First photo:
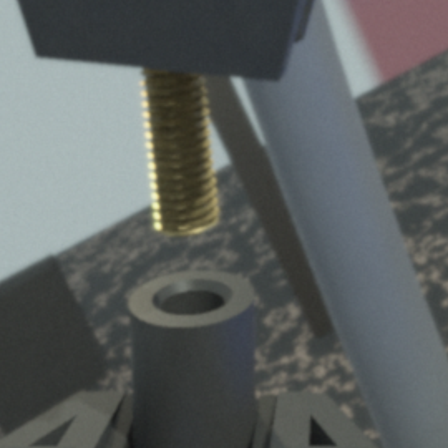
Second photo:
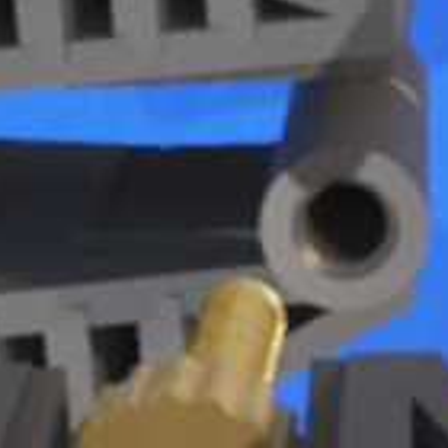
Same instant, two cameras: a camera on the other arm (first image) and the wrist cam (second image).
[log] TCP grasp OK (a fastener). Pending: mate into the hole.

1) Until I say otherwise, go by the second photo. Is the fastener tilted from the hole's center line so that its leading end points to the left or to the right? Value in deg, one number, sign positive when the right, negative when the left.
1.9
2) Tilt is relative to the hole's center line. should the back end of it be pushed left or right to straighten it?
right
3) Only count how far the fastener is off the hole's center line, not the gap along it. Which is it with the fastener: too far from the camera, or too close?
Too far from the camera, 2.1 mm.
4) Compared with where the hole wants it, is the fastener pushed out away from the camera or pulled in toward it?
Pushed out
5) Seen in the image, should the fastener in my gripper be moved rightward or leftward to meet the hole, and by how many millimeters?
Rightward, 5.2 mm
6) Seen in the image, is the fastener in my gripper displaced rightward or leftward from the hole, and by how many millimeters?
Leftward, 5.2 mm
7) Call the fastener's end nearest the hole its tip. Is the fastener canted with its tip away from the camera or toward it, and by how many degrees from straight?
Tip away from the camera, 3.7°
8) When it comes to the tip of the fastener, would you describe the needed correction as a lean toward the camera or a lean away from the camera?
Toward
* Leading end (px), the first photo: (188, 225)
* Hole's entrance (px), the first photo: (192, 296)
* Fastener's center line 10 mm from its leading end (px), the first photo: (175, 100)
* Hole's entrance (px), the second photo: (344, 228)
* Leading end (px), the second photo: (241, 318)
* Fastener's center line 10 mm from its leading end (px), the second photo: (213, 408)
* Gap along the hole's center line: 8.5 mm
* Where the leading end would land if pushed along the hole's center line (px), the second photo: (258, 246)
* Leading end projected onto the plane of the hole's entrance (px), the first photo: (190, 328)
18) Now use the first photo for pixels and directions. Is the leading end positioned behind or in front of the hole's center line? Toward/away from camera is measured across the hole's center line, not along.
In front
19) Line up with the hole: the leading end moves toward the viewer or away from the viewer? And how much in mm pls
5.6 mm away
